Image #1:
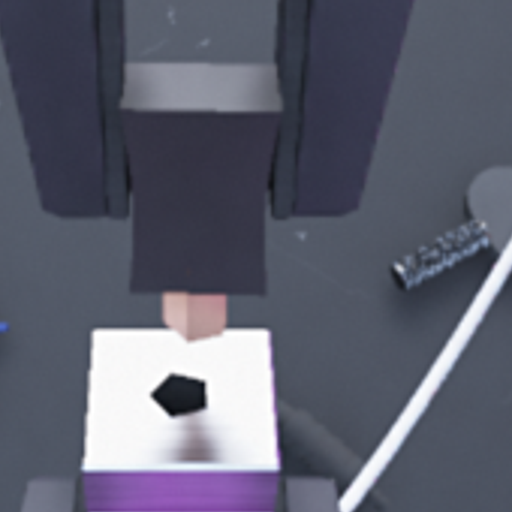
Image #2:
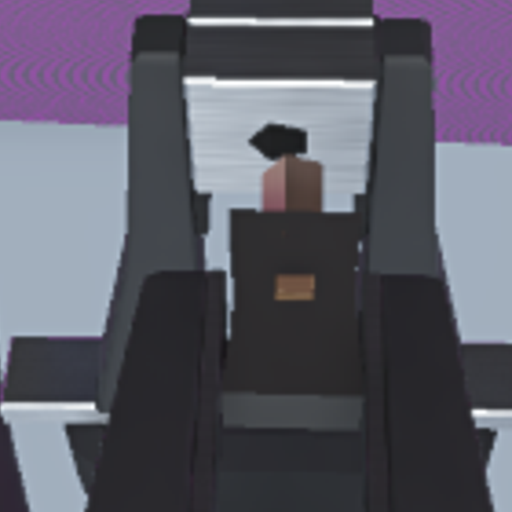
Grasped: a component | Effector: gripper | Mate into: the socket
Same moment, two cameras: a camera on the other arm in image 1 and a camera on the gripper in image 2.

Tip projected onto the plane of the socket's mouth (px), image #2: (295, 121)
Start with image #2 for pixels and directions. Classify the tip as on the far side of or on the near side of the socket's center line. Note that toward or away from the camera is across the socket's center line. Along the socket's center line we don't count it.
Near side
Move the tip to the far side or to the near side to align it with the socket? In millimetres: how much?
Far side, 3.6 mm
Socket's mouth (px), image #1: (180, 394)
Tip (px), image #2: (295, 173)
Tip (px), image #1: (197, 323)
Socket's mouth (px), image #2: (279, 141)
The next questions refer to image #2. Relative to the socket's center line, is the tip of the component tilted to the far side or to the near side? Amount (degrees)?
0°
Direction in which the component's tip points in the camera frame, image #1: [0.00, 0.62, 0.78]
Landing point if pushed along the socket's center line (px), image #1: (196, 369)
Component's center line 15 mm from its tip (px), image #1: (199, 205)
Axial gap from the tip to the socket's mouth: 6.9 mm
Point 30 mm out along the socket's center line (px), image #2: (274, 389)
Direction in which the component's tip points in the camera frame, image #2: [0.01, -0.82, 0.57]
